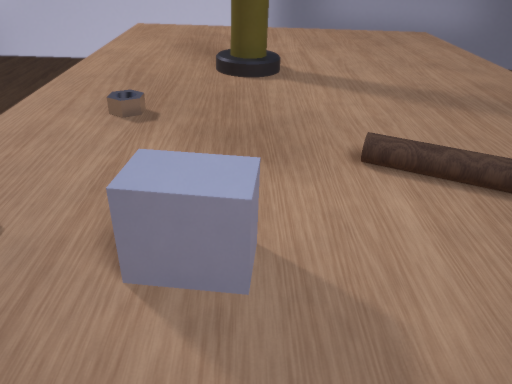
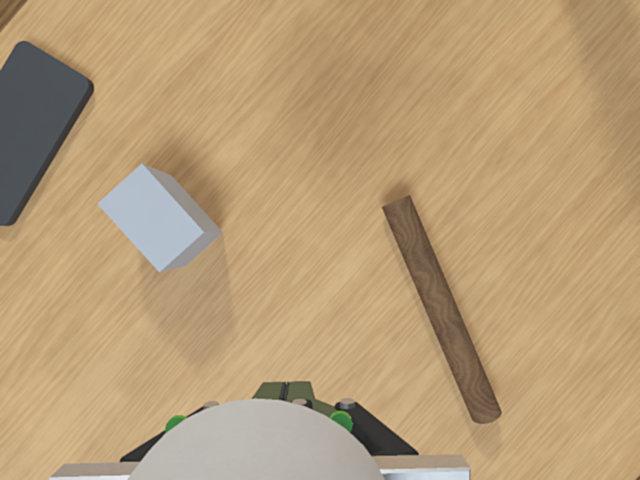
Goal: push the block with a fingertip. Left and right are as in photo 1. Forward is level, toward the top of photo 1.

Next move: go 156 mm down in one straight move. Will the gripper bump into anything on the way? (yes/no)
no
